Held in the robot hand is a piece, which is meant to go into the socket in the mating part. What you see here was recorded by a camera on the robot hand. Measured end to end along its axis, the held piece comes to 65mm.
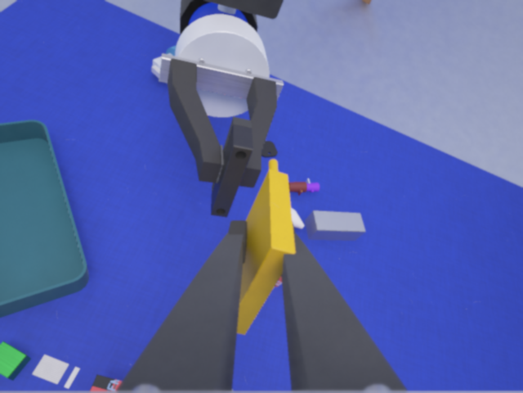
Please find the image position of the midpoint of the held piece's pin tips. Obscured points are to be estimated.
(258, 195)

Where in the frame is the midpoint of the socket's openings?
(230, 185)

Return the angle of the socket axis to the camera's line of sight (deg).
47

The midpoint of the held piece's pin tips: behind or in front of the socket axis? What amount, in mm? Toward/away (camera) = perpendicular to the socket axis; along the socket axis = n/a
4.4 mm behind

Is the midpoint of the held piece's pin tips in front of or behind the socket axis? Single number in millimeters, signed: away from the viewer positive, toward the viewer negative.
4.4

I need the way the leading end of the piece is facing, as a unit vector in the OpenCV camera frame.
[0.00, -0.62, 0.79]

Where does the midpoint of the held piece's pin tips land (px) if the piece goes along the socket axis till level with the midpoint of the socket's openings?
(257, 190)

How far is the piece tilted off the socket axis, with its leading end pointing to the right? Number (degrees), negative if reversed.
4

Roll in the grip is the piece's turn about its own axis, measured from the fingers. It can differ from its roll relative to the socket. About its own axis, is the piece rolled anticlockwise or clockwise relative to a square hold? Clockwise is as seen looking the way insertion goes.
Clockwise

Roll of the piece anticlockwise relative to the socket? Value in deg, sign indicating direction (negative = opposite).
-3

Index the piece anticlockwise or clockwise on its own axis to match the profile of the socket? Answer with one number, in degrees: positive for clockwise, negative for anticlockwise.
-3

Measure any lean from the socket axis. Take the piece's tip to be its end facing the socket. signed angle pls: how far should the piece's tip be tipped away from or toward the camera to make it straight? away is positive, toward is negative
-10°

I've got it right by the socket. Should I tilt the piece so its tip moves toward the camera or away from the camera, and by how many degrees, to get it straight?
Tip toward the camera, 10°

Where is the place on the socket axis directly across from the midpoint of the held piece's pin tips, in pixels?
(230, 190)

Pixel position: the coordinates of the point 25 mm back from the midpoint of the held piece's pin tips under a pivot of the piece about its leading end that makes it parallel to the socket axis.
(260, 233)

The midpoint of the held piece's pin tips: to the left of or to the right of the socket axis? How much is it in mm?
14.8 mm right

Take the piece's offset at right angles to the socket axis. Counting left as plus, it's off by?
-14.8 mm
